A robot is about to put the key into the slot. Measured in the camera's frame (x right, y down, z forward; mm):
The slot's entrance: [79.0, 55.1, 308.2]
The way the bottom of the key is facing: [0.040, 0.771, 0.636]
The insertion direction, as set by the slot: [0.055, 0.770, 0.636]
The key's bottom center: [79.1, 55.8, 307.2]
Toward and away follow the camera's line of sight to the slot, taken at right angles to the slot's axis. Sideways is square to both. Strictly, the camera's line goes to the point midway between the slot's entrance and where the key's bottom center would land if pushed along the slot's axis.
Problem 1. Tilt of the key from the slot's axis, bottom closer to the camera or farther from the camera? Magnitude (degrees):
0°
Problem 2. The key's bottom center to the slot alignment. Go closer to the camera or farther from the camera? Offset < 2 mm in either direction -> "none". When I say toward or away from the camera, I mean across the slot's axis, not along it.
none
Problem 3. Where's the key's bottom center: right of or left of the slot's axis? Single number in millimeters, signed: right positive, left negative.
0.6
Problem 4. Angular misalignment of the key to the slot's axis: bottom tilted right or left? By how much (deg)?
left, 1°
